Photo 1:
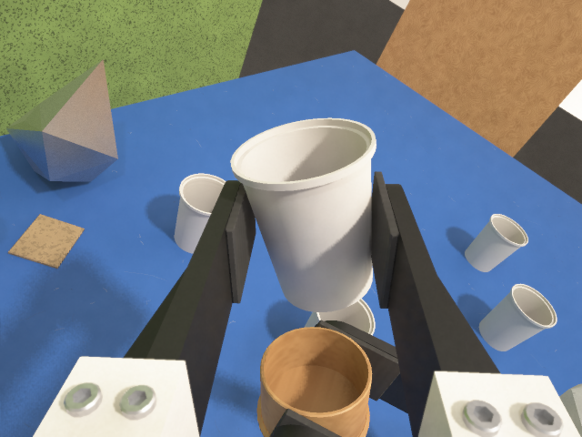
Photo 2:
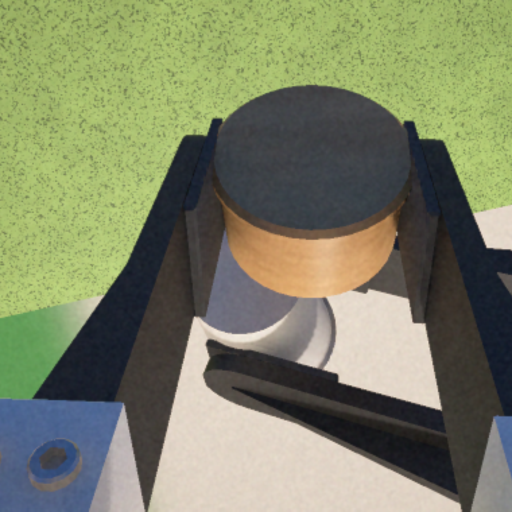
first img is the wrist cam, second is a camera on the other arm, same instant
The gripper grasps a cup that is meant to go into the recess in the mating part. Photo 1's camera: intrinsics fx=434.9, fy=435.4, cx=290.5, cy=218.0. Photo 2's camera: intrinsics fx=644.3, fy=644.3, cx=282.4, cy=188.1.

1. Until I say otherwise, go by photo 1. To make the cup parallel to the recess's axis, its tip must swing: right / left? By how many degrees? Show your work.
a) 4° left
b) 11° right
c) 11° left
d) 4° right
Tip at [326, 278]
30 mm back along its center line: [312, 203]
If it were straight, that would be at [332, 199]
The difference has a component of 19.4 px left
At about 3.34 px/mm, that's 19.4 / 3.34 = 5.8 mm
Its tail end leans asin(5.8 / 30) = 11° that way, so its tip points right
Answer: c
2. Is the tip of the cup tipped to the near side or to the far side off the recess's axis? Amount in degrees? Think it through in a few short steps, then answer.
Tip at [326, 278]
30 mm back along its center line: [312, 203]
If it were straight, that would be at [332, 199]
The difference has a component of 3.3 px to the near side
At about 1.57 px/mm, that's 3.3 / 1.57 = 2.1 mm
Its tail end leans asin(2.1 / 30) = 4° that way, so its tip points to the far side
Answer: far side, 4°
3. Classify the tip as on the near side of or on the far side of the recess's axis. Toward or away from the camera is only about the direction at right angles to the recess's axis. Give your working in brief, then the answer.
Photo 1: tip at [326, 278], recess at [315, 366]
Photo 2: tip at [244, 274], recess at [310, 225]
Let g be the gap along the axis, d the offset away from photo 1's camera, and s the offset to the right in photo 1
s ≈ 1.5 mm
In photo 1 it looks 28.1 mm out along the axis: 0.66 g + 0.75 d - 0.01 s = 28.1
In photo 2 it looks -16.3 mm across the axis (right is positive): -0.98 d - 0.2 s = -16.3
Solving: g = 24.0 mm, d = 16.3 mm
Answer: far side
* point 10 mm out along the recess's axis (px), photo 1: [317, 344]
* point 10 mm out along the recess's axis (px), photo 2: [309, 250]
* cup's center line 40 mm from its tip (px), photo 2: [268, 324]
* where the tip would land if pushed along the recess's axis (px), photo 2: [237, 216]
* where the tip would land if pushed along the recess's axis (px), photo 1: [322, 331]
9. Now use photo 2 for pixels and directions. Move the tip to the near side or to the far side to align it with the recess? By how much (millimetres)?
near side, 3.4 mm
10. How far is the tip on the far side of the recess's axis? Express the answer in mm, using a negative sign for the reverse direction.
3.4
